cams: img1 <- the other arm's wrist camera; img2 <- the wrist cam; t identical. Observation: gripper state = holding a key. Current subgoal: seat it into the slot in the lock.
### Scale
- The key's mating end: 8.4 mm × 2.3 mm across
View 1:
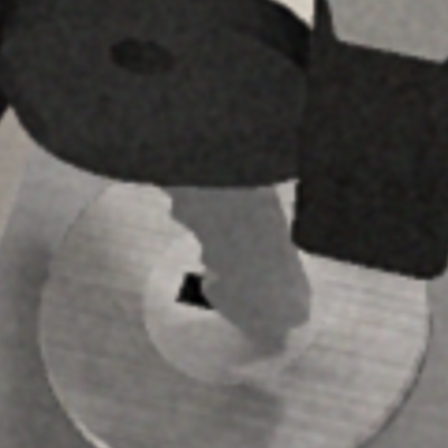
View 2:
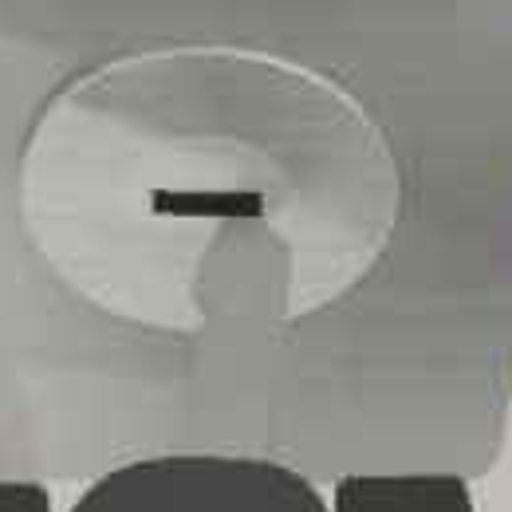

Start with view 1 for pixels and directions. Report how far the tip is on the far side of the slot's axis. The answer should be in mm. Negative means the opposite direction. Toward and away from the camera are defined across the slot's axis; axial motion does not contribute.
-2.8
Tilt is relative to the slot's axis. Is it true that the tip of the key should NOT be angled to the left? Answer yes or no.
no
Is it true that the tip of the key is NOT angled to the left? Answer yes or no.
yes
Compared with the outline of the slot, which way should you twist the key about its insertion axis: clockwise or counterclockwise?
Twist it clockwise.
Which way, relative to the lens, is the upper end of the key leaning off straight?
Toward the lens
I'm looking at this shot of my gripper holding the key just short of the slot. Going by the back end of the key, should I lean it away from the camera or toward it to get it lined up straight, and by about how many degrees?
Away from the camera, 3°
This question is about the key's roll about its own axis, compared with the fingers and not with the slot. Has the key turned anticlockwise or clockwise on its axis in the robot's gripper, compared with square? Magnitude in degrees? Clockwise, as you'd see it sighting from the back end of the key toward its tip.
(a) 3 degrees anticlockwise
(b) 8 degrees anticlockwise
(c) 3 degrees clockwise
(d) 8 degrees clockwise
b
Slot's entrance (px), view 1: (234, 298)
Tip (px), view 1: (263, 321)
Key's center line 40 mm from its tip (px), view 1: (148, 39)
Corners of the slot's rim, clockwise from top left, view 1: (186, 271), (294, 295), (284, 326), (175, 302)
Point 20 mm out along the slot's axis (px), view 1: (214, 155)
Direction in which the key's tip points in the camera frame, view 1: [0.15, 0.64, 0.76]
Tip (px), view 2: (242, 225)
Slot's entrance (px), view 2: (207, 202)
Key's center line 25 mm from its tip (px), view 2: (208, 477)
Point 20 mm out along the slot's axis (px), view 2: (202, 386)
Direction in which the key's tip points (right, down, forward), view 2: [0.10, -0.82, 0.56]
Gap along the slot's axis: 0.7 mm
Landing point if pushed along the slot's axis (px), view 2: (243, 219)
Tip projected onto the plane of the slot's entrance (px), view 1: (264, 326)
